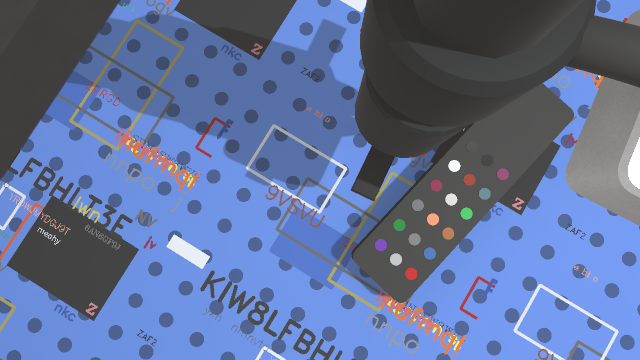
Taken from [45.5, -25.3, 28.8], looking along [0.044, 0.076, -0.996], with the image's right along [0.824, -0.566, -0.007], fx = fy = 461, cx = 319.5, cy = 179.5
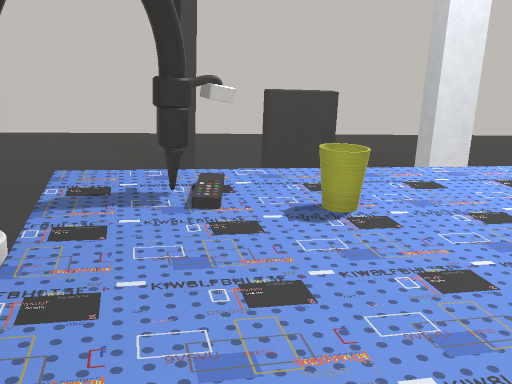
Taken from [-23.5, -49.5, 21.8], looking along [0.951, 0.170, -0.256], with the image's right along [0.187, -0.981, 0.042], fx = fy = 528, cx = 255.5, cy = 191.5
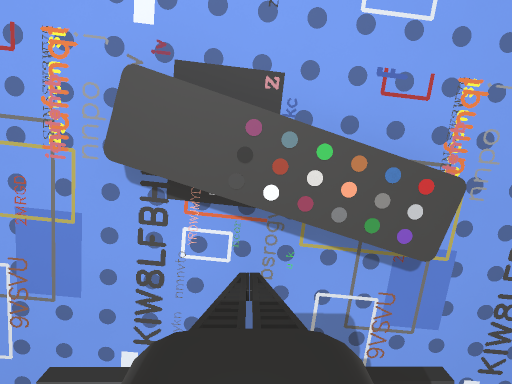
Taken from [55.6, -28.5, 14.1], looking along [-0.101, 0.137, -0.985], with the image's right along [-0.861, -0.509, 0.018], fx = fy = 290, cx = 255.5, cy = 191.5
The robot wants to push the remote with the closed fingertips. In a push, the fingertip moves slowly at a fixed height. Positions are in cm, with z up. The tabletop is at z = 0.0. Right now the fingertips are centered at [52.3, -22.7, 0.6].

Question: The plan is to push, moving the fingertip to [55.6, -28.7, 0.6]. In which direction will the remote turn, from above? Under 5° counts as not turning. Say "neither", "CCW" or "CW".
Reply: CW

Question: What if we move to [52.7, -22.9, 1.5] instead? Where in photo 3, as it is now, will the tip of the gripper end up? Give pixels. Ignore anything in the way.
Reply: [243, 278]

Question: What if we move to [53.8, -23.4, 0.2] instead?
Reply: [229, 249]
